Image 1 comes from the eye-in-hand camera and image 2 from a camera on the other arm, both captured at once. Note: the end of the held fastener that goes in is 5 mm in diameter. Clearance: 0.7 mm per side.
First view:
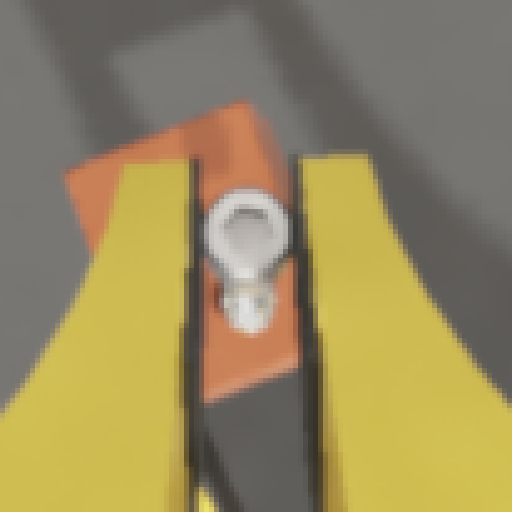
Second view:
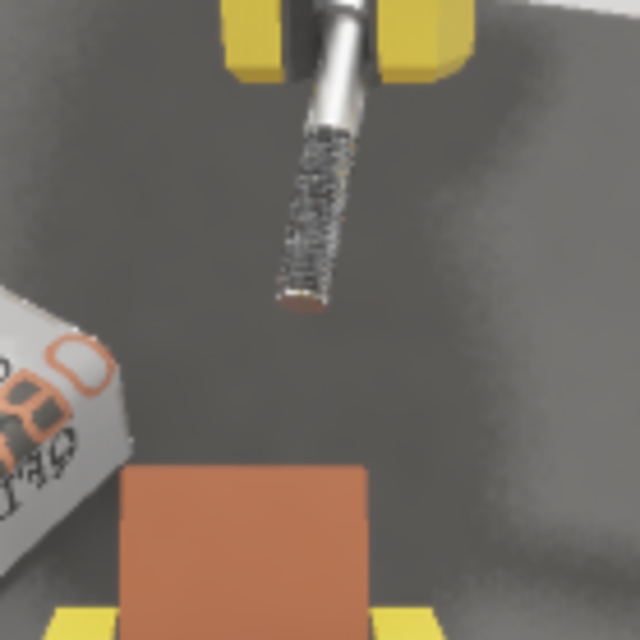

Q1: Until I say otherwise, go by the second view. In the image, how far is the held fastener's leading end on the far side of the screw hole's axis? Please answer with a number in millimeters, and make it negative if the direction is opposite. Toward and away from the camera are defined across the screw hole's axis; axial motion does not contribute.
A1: -2.9
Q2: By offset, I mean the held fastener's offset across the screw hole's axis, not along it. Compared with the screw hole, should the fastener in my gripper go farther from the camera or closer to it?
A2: It should go farther from the camera.
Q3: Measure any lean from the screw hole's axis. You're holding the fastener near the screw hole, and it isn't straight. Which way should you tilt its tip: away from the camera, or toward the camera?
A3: away
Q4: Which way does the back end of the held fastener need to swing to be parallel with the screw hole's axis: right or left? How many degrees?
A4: left, 10°
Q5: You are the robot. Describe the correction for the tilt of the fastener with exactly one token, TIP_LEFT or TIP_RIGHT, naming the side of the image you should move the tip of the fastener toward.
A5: TIP_RIGHT
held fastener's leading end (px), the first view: (250, 307)
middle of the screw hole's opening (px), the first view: (240, 292)
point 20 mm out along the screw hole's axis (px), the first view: (211, 286)
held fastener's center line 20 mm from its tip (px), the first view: (248, 265)
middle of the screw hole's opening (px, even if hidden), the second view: (276, 481)
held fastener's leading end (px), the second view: (300, 304)
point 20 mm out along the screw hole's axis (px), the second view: (275, 267)
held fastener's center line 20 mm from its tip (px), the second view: (336, 106)
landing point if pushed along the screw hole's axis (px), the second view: (301, 476)
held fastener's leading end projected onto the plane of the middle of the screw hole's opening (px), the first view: (269, 311)
